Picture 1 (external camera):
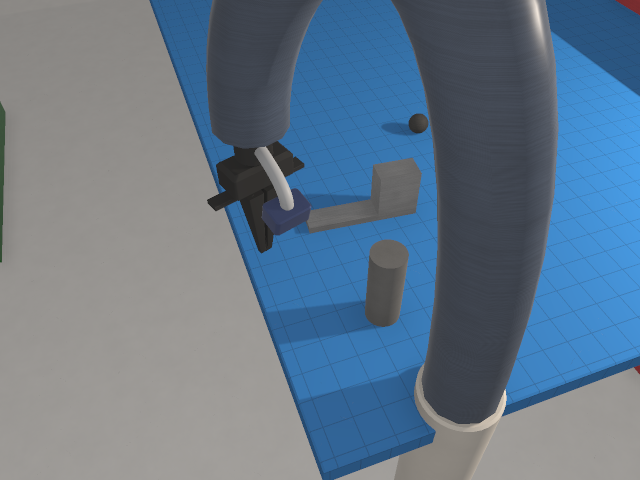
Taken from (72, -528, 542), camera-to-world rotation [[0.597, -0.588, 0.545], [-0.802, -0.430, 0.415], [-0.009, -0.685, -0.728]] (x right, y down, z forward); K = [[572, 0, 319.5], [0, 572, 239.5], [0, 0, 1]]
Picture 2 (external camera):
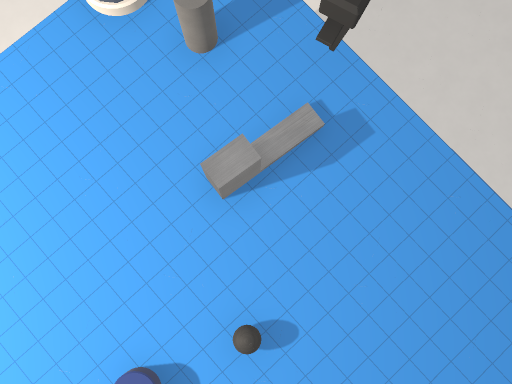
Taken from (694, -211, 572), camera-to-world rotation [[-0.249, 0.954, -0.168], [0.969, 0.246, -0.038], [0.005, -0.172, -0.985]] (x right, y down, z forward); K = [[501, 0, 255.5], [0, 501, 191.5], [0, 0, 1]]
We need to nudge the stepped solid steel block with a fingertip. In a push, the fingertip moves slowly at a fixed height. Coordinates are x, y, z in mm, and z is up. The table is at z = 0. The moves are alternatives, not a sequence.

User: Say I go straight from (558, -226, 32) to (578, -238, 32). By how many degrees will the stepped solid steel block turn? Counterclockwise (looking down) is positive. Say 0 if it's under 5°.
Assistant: -13

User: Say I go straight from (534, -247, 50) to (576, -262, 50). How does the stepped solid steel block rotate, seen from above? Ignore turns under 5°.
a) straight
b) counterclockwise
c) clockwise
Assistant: b

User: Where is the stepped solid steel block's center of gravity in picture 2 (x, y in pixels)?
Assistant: (242, 162)

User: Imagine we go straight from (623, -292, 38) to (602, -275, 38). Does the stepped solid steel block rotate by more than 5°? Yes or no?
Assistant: No

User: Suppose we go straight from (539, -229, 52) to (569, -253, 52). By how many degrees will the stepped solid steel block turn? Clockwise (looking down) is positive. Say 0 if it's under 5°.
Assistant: 0

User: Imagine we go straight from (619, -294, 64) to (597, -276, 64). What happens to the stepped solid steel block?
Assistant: It slides along with almost no turn.
